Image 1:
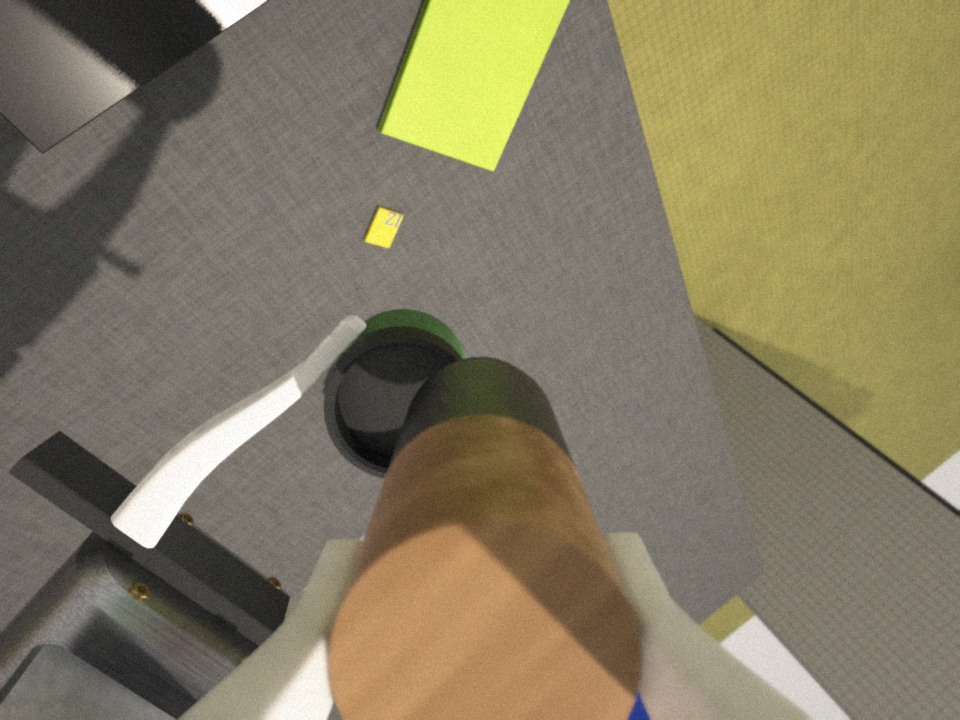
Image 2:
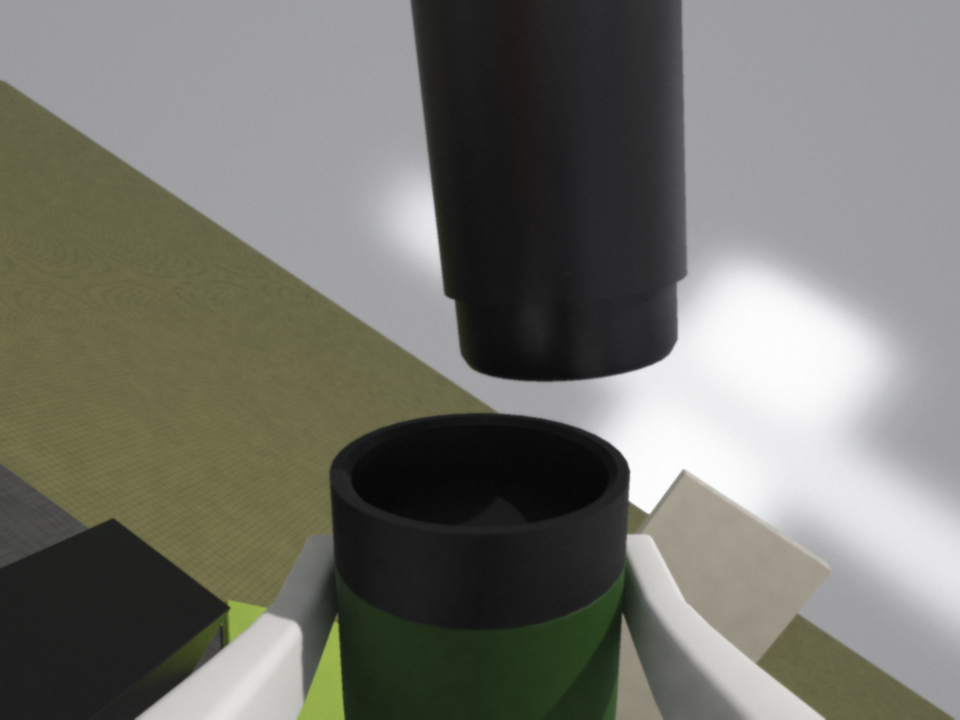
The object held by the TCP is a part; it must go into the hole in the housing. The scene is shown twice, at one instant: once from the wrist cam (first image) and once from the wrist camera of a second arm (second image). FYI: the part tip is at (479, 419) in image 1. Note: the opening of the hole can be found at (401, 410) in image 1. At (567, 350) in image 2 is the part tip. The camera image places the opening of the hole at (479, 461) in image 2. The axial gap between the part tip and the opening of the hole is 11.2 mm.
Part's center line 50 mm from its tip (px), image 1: (482, 508)
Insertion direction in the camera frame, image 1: [-0.09, -0.27, 0.96]
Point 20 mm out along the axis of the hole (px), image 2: (479, 307)
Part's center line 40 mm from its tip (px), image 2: (547, 51)
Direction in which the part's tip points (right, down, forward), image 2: [0.10, 0.96, 0.26]
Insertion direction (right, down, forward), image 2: [0.00, 0.97, 0.25]
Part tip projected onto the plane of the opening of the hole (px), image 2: (565, 423)
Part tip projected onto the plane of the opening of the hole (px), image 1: (476, 403)
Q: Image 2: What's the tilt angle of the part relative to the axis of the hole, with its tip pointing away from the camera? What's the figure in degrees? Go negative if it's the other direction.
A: +1
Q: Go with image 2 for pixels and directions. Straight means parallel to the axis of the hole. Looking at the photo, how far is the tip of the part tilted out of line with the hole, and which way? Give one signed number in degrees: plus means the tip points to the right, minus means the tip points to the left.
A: 6°
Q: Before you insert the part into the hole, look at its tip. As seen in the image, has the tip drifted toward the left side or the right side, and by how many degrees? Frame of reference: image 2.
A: The right side, 6 degrees
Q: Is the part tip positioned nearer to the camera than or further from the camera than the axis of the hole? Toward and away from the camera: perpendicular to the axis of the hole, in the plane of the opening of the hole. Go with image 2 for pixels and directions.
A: Further
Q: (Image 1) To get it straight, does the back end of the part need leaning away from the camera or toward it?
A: Away from the camera
